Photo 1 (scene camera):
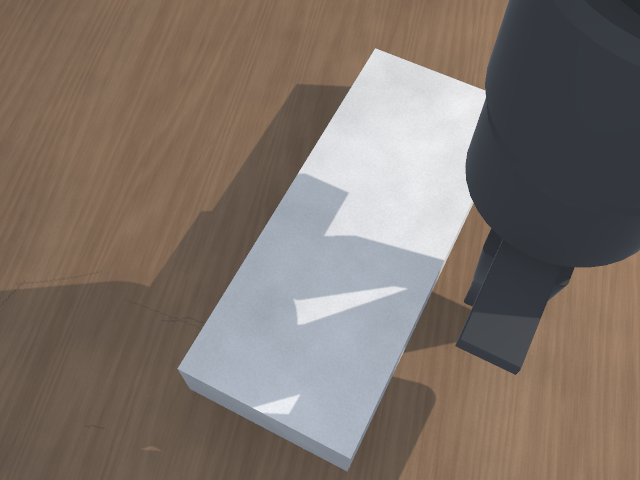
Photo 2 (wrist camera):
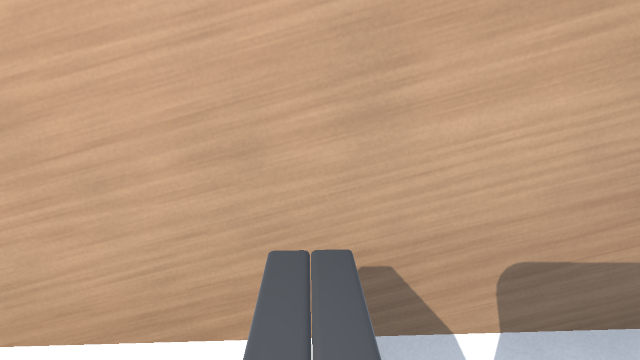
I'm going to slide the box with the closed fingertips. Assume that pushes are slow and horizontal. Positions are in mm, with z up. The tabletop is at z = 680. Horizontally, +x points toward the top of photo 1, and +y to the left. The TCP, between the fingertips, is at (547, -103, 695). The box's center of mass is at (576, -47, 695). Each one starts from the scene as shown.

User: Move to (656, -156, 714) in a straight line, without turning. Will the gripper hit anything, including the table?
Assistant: No.

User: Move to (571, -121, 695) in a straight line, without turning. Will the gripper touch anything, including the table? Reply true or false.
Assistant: false

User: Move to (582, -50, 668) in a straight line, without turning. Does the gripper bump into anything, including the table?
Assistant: Yes.

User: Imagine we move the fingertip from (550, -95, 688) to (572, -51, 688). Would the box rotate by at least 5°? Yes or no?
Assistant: No

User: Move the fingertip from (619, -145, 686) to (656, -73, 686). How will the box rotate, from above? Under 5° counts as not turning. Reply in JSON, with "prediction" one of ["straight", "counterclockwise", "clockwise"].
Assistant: {"prediction": "counterclockwise"}

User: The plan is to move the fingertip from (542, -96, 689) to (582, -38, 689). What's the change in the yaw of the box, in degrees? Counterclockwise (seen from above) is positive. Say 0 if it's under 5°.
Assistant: 0
